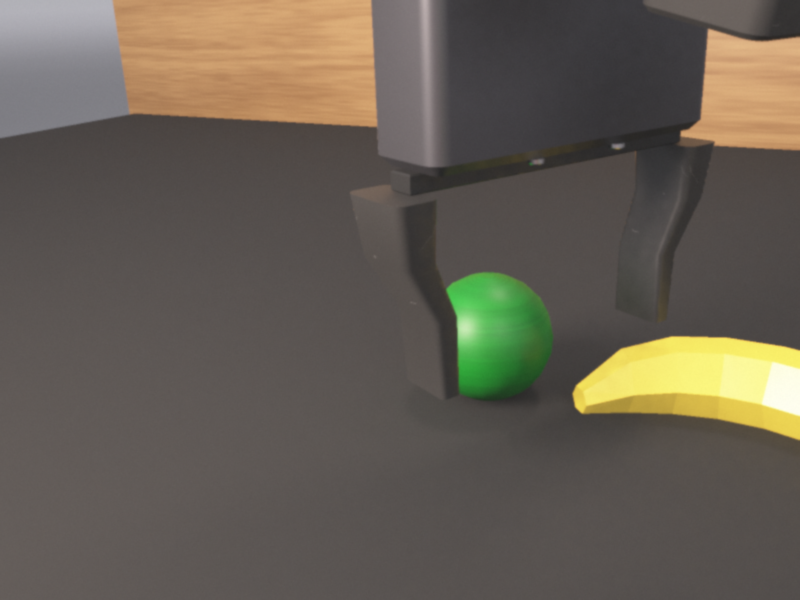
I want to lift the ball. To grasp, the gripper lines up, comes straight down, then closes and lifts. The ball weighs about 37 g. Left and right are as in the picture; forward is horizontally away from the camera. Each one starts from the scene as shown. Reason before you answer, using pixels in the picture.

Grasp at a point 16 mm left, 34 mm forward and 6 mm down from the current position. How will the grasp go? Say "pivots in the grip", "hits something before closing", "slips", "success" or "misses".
Open fingertips: [391, 357] and [571, 300]
Their height above the table: 28 mm
Way in: clear.
The fingers overlap it by 21 mm from their tips.
Width at the pads: 47 mm
Once gripped, the pads press on it about 10° from head-on.
Weight: about 37 g
Center of mass: [488, 336], 1 mm horizontally from the middle of where it's gripped
The pads can hold that.
Answer: success

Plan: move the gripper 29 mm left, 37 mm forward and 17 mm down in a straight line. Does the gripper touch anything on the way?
Path of the gripper's tip: [545, 346] to [454, 351]
Height above the table: 34 mm to 17 mm
Nothing is in the way.
Answer: No.

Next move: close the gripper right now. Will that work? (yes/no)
Open fingertips: [441, 382] and [633, 315]
Their height above the table: 34 mm
Way in: clear.
Between the pads: nothing. They close 4 mm to the side of it.
Answer: no

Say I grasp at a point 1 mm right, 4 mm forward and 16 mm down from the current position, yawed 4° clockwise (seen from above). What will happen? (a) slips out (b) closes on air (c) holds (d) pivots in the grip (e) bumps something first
Open fingertips: [441, 417] and [638, 352]
Their height above the table: 18 mm
Way in: a finger hits the banana at [670, 341].
Answer: e

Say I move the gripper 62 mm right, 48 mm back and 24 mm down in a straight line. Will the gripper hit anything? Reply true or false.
Path of the gripper's tip: [545, 346] to [778, 476]
Height above the table: 34 mm to 10 mm
After 28 mm, a finger hits the banana at [740, 355].
Answer: true

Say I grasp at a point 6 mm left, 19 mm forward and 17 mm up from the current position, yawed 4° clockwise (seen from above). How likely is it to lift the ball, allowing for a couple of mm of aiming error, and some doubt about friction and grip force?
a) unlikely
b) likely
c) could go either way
Open fingertips: [415, 308] and [614, 258]
Their height above the table: 51 mm
Way in: clear.
Between the pads: nothing. They close 4 mm short of it.
Answer: a

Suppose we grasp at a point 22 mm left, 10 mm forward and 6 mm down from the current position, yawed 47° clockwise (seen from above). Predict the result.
Open fingertips: [357, 347] and [606, 361]
Their height above the table: 28 mm
Way in: clear.
The fingers overlap it by 16 mm from their tips.
They meet a corner or a slope.
That's too steep for friction to hold.
Answer: It slips out as the fingers close.

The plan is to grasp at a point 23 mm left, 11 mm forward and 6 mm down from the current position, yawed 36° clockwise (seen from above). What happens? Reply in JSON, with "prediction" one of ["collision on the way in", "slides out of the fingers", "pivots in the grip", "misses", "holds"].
Open fingertips: [352, 355] and [601, 349]
Their height above the table: 28 mm
Way in: clear.
The fingers overlap it by 17 mm from their tips.
They meet a corner or a slope.
That's too steep for friction to hold.
Answer: {"prediction": "slides out of the fingers"}
